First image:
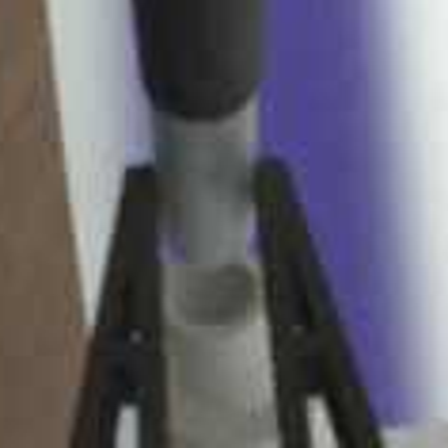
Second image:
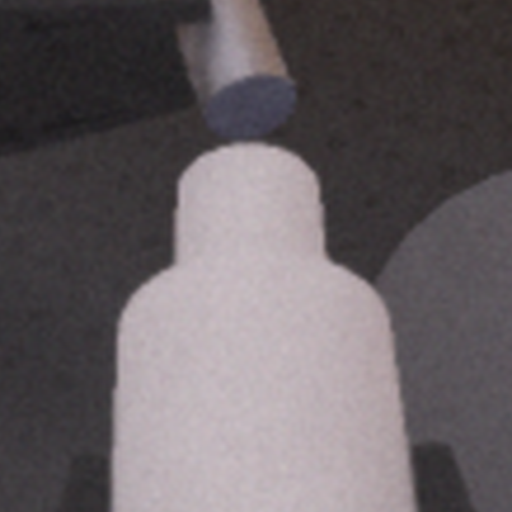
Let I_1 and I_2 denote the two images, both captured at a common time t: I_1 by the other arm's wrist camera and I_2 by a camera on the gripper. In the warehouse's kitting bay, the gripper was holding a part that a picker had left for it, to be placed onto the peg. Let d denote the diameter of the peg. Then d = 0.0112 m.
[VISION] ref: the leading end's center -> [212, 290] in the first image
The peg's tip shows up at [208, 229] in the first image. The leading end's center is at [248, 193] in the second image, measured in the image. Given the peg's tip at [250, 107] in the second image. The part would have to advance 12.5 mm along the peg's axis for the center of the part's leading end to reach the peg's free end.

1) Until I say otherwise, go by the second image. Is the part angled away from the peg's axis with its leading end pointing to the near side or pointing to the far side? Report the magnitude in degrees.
far side, 10°

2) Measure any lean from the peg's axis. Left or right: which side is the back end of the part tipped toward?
Left

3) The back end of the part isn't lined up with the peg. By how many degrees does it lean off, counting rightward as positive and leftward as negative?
-12°
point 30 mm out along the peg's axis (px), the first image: [212, 308]
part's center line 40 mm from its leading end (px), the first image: [254, 423]
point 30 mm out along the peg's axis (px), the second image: [330, 309]
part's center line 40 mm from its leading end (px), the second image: [262, 491]
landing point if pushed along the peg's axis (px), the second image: [219, 113]
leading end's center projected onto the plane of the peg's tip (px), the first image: [211, 256]

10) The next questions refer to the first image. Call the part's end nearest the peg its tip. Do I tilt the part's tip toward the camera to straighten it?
Yes.

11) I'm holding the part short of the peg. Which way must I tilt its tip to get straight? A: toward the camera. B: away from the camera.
A

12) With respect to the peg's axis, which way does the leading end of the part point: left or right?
left

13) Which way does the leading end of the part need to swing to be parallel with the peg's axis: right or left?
right
